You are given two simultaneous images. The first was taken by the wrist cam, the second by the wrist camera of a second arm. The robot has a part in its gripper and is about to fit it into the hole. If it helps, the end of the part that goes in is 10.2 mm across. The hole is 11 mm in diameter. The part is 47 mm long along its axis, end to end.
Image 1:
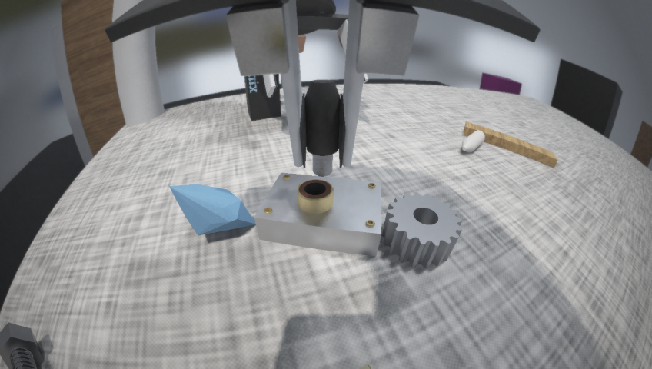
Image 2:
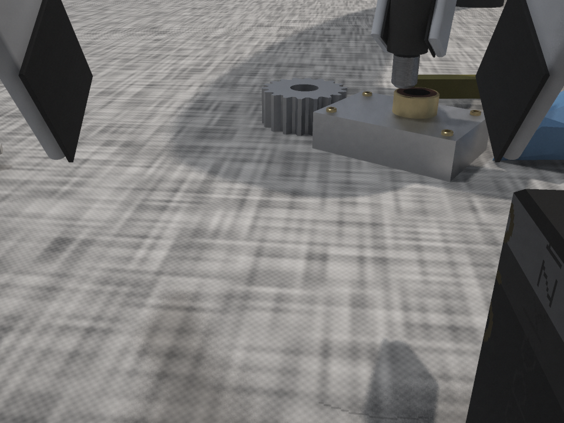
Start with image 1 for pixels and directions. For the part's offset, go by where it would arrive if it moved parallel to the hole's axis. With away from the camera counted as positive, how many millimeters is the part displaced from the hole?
8.5 mm
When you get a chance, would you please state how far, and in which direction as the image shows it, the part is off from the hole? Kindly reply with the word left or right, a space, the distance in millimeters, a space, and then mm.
right 3.8 mm
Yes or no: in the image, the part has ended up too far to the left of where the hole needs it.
No
